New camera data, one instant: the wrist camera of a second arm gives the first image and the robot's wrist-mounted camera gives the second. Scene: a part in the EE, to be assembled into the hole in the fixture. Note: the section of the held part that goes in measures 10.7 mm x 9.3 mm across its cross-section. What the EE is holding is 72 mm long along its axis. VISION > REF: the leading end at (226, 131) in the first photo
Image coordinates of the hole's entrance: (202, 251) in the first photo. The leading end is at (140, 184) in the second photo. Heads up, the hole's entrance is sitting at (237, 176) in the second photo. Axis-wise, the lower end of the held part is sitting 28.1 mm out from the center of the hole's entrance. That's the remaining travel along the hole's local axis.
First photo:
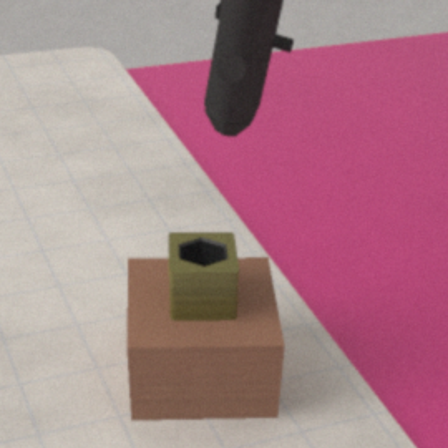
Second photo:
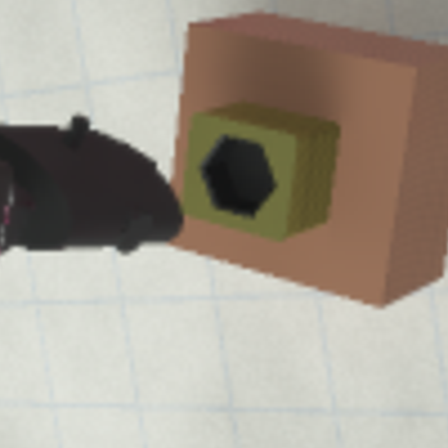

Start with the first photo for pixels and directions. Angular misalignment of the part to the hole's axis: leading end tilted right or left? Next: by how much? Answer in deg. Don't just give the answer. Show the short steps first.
Leading end at (226, 131)
20 mm back along its center line: (248, 25)
If it were straight, that would be at (229, 23)
The difference has a component of 18.5 px right
At about 5.49 px/mm, that's 18.5 / 5.49 = 3.4 mm
Its tail end leans asin(3.4 / 20) = 10° that way, so its leading end points left
So: Left, 10°
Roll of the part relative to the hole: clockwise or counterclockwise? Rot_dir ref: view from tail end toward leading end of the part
Clockwise
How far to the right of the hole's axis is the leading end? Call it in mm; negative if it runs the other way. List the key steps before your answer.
Leading end at (226, 131), hole at (202, 251)
Gap along the axis ≈ 28.1 mm
Pushed straight in, it lands at (222, 257)
Its miss has a component of 19.9 px right
Scale that way ≈ 4.53 px/mm
Offset = 19.9 / 4.53 = 4.4 mm
So: 4.4
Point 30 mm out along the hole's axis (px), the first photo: (204, 116)
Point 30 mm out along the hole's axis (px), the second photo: (112, 215)
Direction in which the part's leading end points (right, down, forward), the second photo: [0.63, 0.00, 0.78]
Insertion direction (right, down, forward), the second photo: [0.65, -0.17, 0.74]
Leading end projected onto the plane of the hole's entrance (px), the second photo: (255, 150)
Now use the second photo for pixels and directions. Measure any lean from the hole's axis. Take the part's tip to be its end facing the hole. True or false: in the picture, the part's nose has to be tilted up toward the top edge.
True
